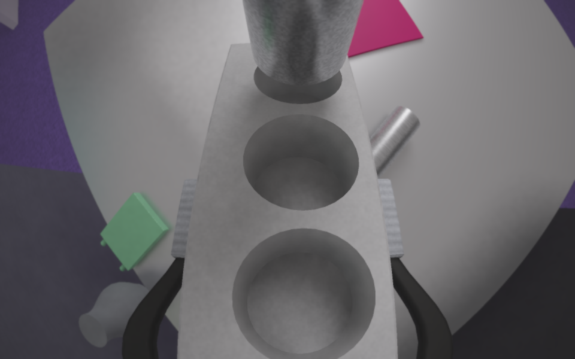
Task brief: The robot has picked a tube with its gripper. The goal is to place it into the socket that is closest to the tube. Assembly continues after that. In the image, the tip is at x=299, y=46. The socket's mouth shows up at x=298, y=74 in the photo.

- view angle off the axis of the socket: 53°
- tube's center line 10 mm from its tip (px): x=300, y=22
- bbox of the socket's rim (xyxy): [253, 51, 342, 103]

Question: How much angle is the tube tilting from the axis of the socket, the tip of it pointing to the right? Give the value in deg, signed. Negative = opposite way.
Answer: -1

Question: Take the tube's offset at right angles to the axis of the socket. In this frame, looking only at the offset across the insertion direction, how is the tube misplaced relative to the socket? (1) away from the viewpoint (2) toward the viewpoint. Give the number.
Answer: 2
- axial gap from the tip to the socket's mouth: 0.013 m
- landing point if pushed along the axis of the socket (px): x=298, y=81

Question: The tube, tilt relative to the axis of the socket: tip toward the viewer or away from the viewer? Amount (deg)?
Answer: 19° away
